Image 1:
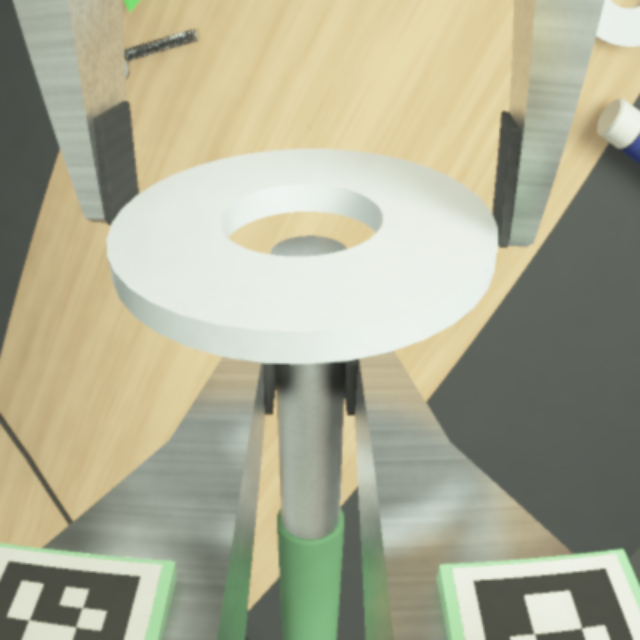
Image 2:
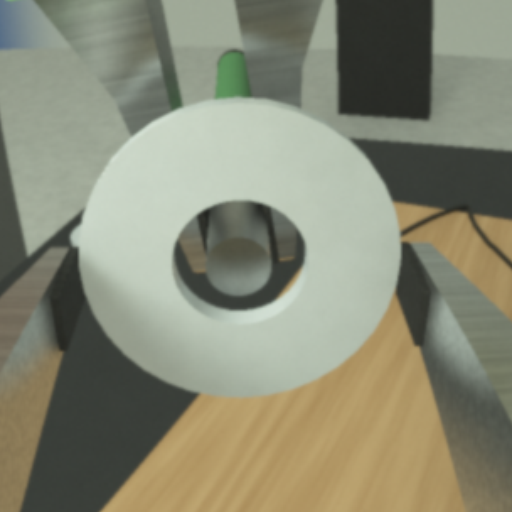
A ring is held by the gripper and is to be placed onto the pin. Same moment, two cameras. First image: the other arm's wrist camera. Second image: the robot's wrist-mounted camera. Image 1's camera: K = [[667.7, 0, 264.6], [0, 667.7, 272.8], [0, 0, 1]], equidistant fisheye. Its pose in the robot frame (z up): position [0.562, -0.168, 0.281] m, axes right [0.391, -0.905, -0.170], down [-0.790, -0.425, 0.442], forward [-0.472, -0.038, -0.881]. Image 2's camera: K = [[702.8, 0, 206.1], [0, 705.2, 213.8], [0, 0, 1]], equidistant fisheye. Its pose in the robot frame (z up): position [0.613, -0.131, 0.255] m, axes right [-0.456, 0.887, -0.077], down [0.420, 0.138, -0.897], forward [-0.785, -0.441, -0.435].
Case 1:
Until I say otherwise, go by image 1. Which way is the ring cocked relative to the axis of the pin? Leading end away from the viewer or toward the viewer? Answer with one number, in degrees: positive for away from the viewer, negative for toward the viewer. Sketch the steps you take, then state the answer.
If it were straight, the ring would be seen about 64° from end-on
It's seen about 61° from end-on
Its tail end leans 64 - 61 = 3° toward the viewer, so its leading end points away from the viewer
Answer: 3

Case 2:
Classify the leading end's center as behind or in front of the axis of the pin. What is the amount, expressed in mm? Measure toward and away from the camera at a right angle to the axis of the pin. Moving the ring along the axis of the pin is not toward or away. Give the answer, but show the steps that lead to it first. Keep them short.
Image 1: leading end at [302, 245], pin at [309, 252]
Image 2: leading end at [239, 253], pin at [238, 267]
Let g be the gap along the axis, d the offset away from image 1's camera, and s the offset to the right in image 1
s ≈ -0.9 mm
In image 1 it looks 0.9 mm out along the axis: 0.89 g + 0.45 d = 0.9
In image 2 it looks -2.3 mm out along the axis: 0.47 g + 0.87 d + 0.14 s = -2.3
Solving: g = 3.1 mm, d = -4.2 mm
Answer: in front, 4.2 mm

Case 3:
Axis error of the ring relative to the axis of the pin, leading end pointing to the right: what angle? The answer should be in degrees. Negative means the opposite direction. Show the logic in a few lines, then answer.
Leading end at [302, 245]
10 mm back along its center line: [300, 176]
If it were straight, that would be at [300, 174]
The difference has a component of 0.9 px to the left
At about 7.93 px/mm, that's 0.9 / 7.93 = 0.1 mm
Its tail end leans asin(0.1 / 10) = 1° that way, so its leading end points to the right
Answer: 1

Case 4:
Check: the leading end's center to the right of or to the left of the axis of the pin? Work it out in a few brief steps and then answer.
Leading end at [302, 245], pin at [309, 252]
Gap along the axis ≈ 3.0 mm
Pushed straight on, it lands at [302, 266]
Its miss has a component of 6.7 px to the left
Scale that way ≈ 7.27 px/mm
Offset = 6.7 / 7.27 = 0.9 mm
Answer: left
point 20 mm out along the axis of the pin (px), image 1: [306, 113]
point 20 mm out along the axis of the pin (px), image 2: [239, 333]
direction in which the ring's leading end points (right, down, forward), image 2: [0.03, -0.36, 0.93]
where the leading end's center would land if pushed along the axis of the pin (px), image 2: [239, 244]

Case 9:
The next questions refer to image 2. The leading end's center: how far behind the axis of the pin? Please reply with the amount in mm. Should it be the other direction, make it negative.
-4.2

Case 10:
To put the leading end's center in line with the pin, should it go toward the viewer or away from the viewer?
away
